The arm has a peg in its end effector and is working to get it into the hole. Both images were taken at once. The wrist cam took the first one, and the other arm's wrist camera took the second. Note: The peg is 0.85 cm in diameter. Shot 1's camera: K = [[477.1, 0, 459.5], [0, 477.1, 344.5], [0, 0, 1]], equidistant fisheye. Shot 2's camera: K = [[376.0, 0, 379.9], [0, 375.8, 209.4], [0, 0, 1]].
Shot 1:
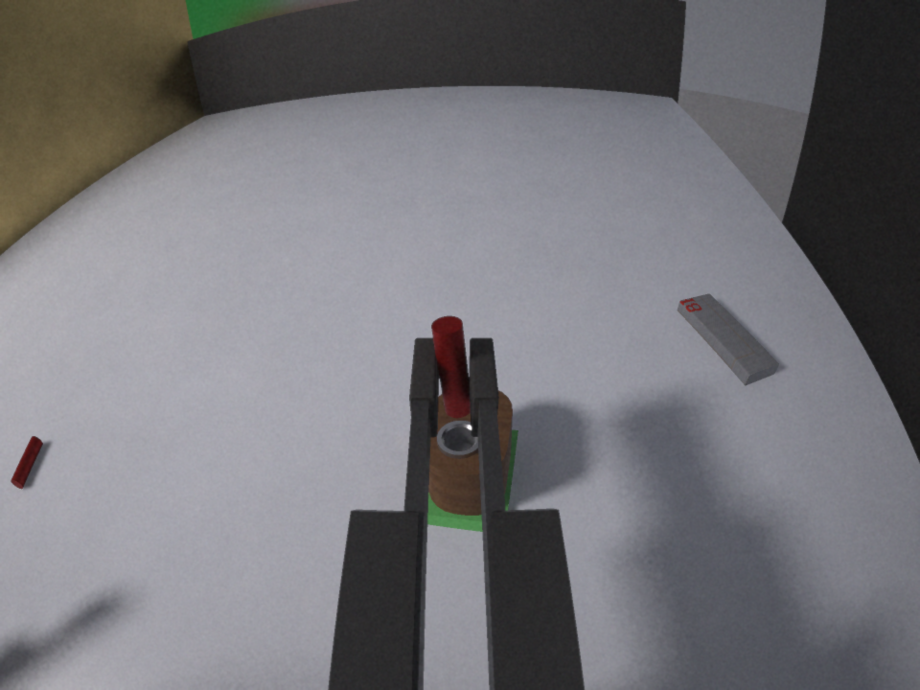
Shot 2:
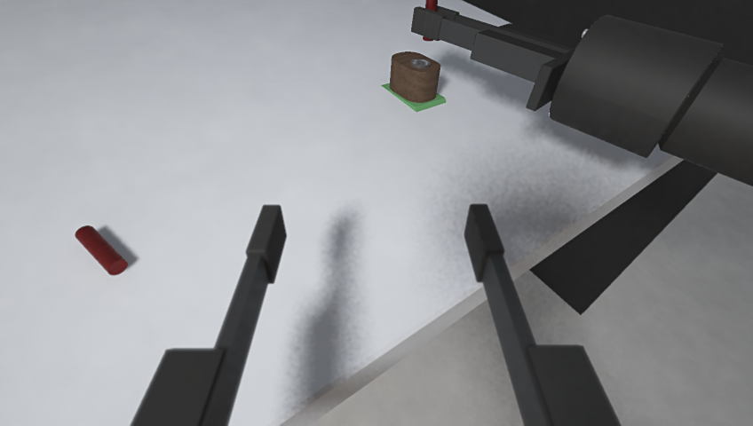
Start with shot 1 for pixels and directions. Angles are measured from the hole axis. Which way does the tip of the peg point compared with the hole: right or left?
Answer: Right

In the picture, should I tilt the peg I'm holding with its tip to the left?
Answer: Yes

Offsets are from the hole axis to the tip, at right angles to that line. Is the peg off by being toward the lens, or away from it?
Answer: Toward the lens, 4 mm.

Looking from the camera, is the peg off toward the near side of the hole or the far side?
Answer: Near side

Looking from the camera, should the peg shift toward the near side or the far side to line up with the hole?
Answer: Far side
